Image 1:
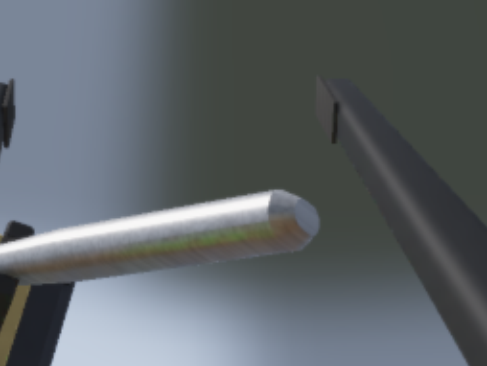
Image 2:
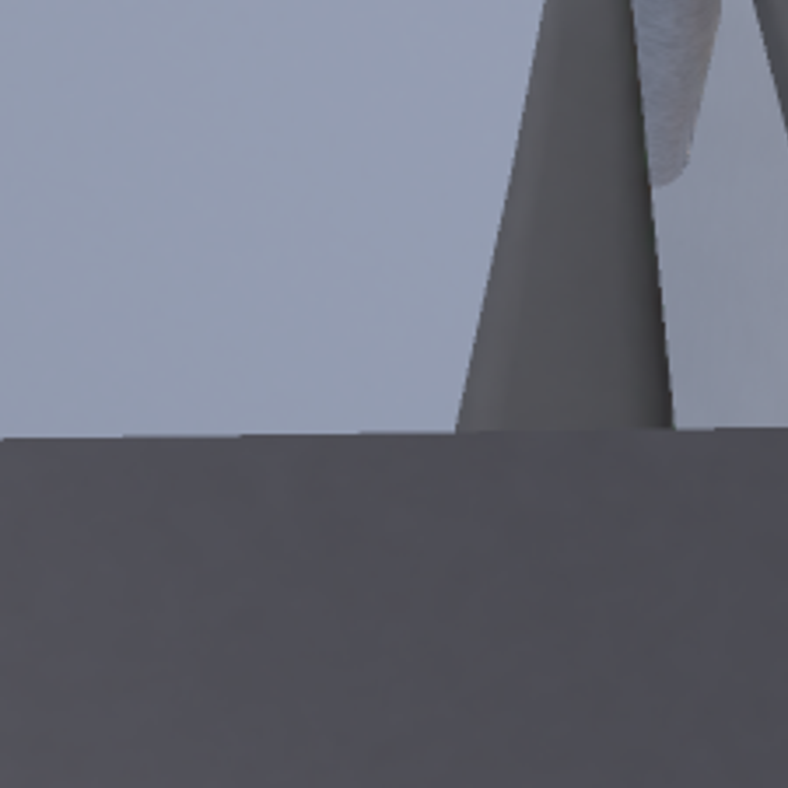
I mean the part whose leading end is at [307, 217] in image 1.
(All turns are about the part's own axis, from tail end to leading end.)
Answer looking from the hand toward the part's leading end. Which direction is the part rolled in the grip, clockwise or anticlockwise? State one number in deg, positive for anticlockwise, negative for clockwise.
-5
